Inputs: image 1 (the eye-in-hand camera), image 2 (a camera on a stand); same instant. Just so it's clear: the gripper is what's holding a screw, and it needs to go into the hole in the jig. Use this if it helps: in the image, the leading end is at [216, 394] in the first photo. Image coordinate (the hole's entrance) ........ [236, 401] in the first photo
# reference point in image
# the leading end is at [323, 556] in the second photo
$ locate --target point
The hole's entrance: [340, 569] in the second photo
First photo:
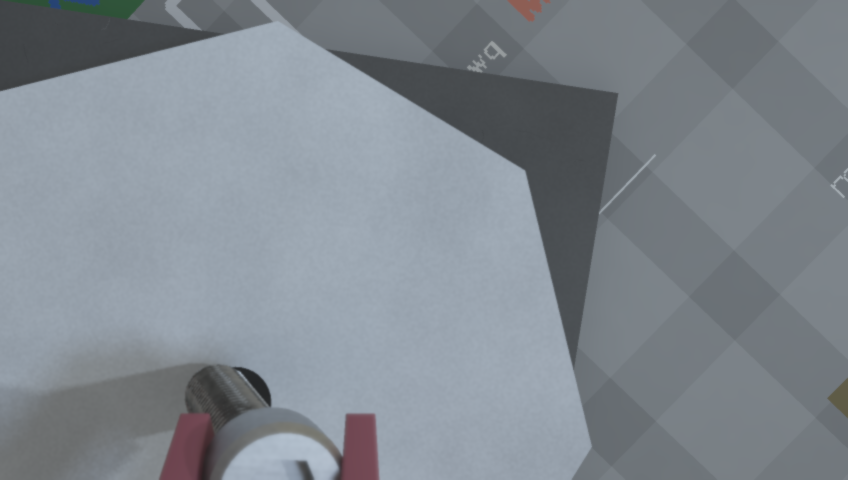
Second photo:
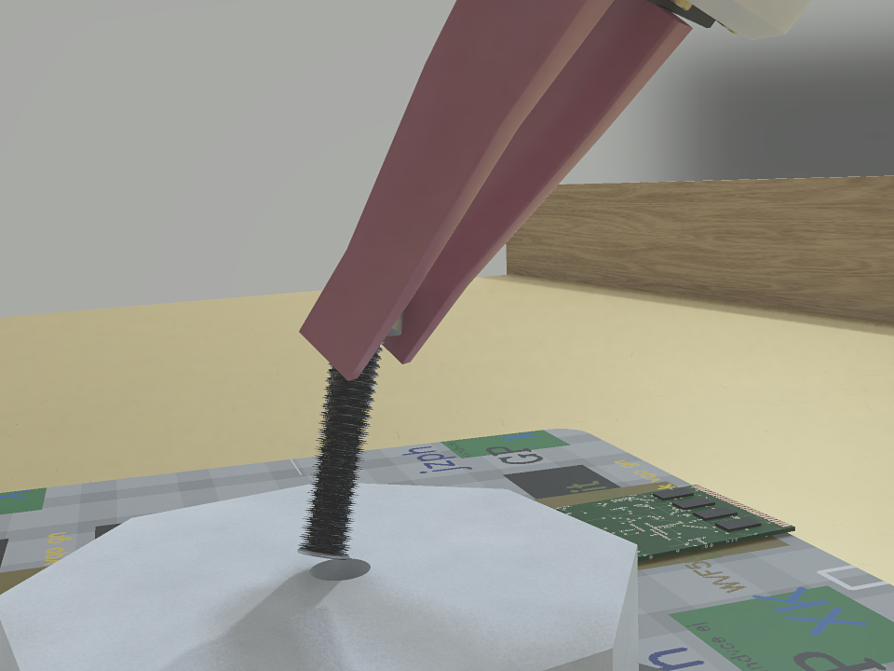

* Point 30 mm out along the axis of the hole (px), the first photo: [198, 442]
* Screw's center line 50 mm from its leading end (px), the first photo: [265, 471]
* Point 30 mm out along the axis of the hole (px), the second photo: [332, 436]
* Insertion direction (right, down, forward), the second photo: [0.04, 0.99, 0.15]
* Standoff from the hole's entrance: 3.7 mm
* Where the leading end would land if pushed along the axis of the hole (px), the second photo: [324, 572]
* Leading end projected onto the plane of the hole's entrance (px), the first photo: [220, 390]

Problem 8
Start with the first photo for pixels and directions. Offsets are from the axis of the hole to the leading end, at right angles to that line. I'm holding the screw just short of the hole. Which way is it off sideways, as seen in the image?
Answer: Left.

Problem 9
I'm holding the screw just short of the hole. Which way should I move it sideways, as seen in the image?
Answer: Right.

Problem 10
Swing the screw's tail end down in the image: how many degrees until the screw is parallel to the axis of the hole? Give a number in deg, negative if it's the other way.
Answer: -1

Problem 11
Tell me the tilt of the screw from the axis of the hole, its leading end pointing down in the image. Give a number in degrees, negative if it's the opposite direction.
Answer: -1

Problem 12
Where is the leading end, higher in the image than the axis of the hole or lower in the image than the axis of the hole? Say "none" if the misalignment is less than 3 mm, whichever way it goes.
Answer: none

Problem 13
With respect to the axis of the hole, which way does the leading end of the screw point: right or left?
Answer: Left

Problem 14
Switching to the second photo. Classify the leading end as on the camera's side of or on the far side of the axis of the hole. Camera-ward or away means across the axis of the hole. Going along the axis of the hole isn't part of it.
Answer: Camera's side

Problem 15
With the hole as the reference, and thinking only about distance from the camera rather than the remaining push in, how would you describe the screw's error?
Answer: Closer to the camera than the target

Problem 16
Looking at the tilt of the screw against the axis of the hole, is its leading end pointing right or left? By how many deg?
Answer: Left, 13°
